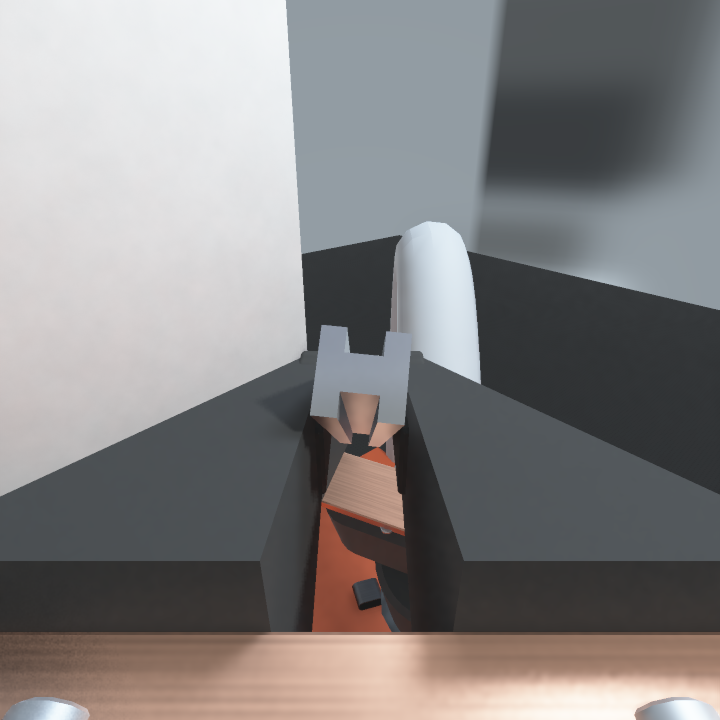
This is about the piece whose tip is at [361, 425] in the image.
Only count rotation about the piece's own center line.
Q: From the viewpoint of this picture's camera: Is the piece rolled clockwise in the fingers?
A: Yes

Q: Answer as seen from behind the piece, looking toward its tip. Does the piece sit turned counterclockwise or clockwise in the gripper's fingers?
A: Clockwise

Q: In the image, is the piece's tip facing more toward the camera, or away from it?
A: Away
